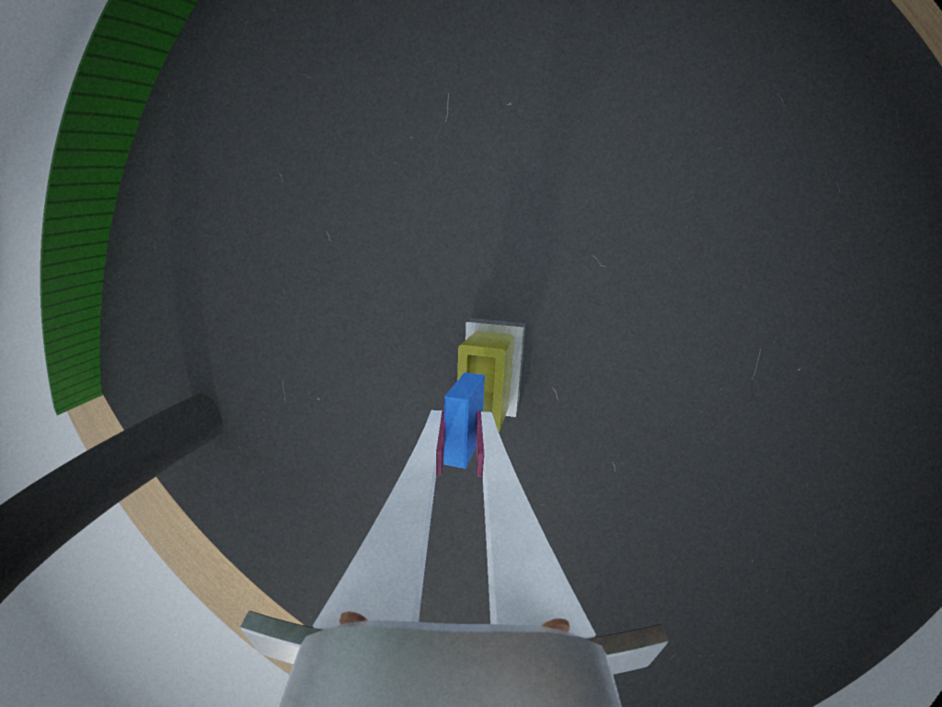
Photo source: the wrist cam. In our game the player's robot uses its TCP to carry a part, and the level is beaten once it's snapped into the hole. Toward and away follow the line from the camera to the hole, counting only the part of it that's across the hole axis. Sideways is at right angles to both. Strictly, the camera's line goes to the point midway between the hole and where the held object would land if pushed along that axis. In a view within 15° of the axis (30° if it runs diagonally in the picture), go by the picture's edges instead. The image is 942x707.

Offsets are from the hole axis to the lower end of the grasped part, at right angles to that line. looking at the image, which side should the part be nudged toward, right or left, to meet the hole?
left

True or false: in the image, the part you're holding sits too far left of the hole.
False

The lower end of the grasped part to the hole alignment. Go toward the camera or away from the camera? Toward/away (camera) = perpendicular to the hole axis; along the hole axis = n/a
toward

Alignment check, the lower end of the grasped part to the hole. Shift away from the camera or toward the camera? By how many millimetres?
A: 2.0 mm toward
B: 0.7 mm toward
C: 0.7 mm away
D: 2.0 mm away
A

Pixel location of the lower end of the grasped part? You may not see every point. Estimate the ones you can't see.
[473, 404]

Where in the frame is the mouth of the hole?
[479, 390]

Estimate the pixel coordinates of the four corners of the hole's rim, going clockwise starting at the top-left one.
[467, 354], [495, 357], [491, 424], [464, 420]

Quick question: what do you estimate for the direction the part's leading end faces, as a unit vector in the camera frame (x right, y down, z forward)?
[0.27, -0.27, 0.93]

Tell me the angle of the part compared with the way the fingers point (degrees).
15°

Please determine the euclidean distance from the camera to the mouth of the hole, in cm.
20.0 cm

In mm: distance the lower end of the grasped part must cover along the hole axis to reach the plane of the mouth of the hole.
13.7 mm

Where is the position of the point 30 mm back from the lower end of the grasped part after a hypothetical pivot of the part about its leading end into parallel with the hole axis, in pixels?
[457, 431]

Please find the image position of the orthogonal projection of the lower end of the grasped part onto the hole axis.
[473, 400]

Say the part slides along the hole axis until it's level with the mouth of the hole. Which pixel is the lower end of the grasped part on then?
[479, 394]
